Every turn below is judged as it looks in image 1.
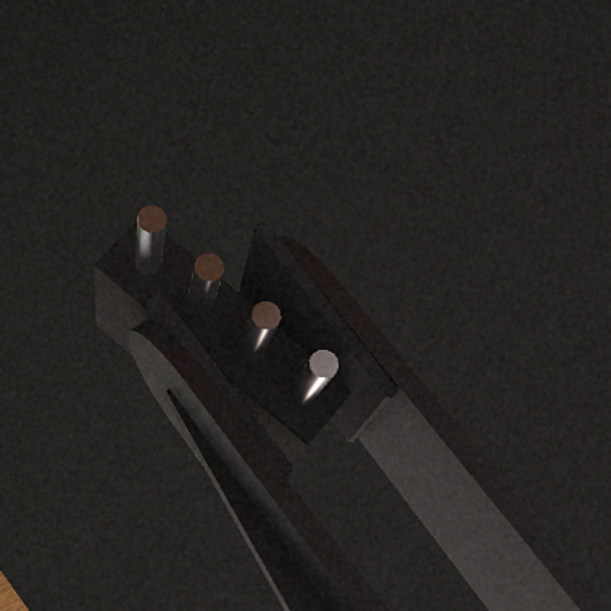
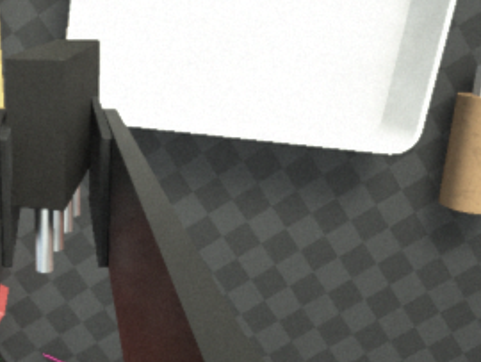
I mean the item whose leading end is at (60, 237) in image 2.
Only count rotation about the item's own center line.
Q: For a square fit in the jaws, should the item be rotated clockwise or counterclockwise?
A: Clockwise
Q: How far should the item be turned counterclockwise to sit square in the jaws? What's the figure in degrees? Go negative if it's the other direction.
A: -14
